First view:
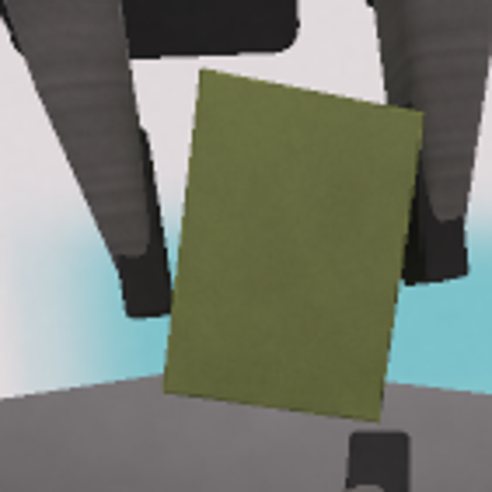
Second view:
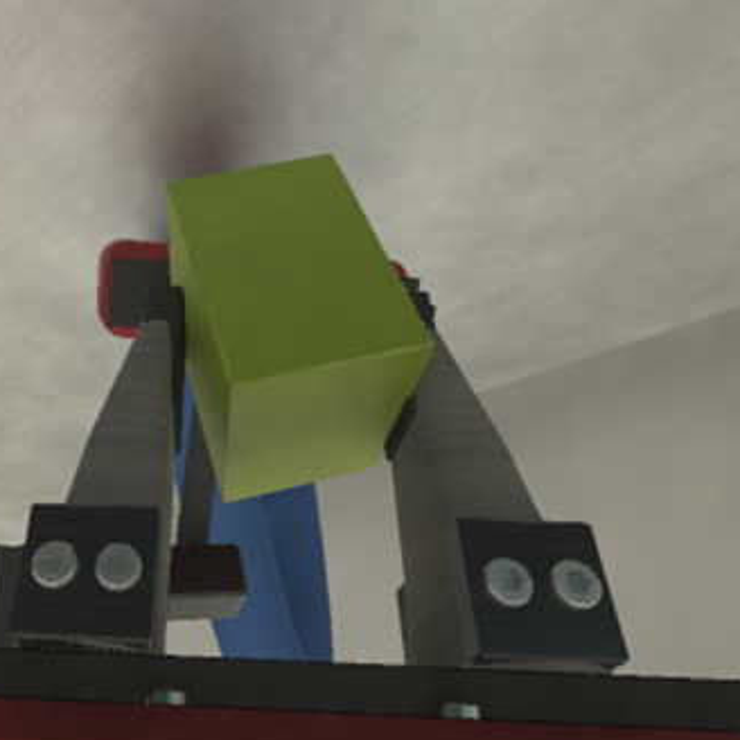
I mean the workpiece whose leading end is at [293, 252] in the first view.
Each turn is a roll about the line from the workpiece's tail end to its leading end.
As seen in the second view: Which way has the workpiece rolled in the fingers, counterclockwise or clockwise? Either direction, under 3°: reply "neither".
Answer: Counterclockwise
